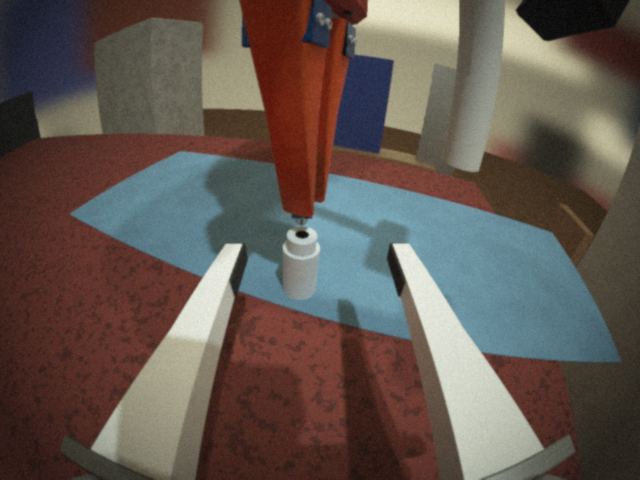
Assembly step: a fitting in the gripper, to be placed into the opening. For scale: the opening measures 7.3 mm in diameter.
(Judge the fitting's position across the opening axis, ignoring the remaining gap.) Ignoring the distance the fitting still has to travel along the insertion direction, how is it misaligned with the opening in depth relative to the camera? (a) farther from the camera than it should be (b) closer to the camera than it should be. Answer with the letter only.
a
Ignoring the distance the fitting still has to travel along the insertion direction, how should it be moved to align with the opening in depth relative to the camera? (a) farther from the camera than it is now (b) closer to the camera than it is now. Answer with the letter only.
b
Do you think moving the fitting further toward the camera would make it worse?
No
